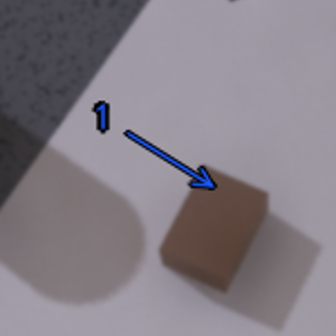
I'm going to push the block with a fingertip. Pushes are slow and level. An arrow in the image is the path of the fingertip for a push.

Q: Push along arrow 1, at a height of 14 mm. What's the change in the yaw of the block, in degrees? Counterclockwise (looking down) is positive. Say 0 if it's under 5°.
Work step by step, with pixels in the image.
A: The push goes from (127, 133) to (211, 185).
In the image, it goes mostly right.
The center of mass is at (214, 229). Projected to the push's height, it's at (214, 224).
The push's line passes above the center of mass.
Pushing right, above the center of mass, turns it clockwise.
Answer: -20
